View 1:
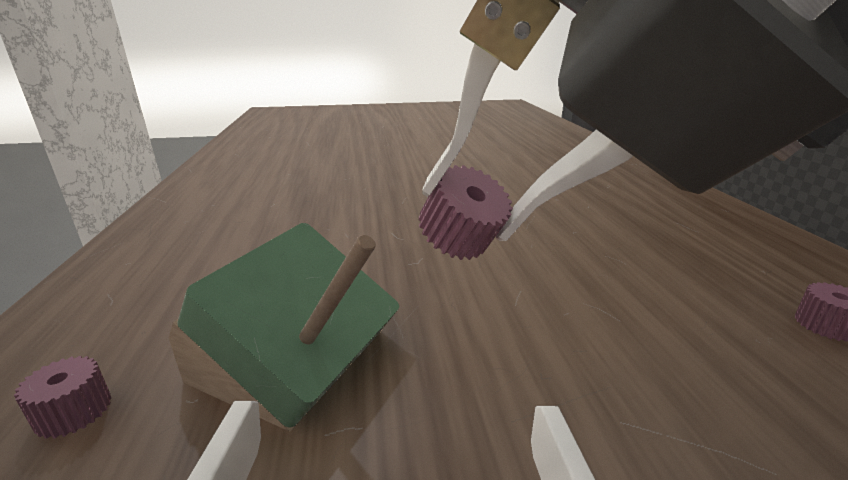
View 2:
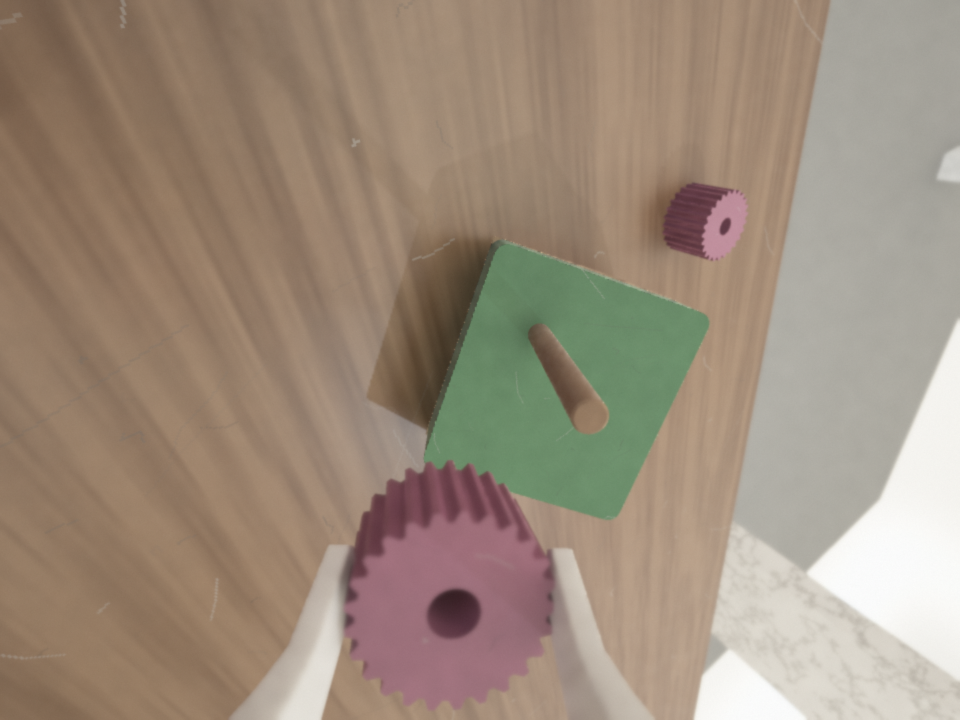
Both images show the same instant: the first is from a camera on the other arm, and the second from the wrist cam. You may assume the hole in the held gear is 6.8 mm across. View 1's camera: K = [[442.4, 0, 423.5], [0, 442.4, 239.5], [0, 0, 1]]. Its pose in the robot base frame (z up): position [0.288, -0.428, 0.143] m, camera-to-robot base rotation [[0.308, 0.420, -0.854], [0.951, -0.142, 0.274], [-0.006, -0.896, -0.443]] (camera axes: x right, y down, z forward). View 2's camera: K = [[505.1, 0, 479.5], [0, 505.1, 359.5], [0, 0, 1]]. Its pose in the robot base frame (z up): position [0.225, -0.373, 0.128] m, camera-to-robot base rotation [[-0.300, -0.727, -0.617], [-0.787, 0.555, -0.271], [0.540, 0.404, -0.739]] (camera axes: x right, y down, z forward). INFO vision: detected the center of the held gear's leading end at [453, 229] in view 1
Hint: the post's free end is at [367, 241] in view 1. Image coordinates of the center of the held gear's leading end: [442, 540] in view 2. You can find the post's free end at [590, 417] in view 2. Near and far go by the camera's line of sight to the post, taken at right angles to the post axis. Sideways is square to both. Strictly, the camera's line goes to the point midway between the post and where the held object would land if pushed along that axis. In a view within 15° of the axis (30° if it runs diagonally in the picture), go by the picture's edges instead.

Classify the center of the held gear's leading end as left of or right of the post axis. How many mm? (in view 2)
Left, 27.9 mm

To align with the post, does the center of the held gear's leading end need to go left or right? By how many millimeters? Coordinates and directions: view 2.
Right, 27.9 mm

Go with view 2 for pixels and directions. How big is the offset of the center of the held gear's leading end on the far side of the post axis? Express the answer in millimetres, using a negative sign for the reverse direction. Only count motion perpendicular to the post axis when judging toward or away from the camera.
11.0

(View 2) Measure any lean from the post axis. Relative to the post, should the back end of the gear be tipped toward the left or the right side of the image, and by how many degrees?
Toward the left side, 8 degrees

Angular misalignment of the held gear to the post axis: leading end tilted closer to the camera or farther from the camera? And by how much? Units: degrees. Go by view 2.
Farther, 6 deg

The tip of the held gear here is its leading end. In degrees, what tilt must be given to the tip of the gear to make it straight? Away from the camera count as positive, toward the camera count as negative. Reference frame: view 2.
-6°

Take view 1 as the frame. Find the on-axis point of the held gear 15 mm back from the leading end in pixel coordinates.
[471, 200]

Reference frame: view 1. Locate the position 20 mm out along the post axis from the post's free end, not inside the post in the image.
[394, 198]

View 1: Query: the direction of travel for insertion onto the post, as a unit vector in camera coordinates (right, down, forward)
[-0.48, 0.65, 0.59]

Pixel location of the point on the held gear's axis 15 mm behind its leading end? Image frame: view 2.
[451, 598]

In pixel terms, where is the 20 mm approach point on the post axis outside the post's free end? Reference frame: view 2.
[627, 477]

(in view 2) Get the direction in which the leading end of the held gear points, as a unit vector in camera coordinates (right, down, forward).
[-0.15, -0.15, 0.98]

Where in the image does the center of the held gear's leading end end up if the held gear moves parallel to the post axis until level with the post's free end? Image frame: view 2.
[444, 505]

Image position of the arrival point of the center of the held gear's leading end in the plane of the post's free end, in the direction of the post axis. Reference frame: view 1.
[439, 247]

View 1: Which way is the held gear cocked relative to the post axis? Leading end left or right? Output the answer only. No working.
Right

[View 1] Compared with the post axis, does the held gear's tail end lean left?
Yes

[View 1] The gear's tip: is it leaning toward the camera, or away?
away

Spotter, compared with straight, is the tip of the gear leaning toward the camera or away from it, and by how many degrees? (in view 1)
Away from the camera, 9°
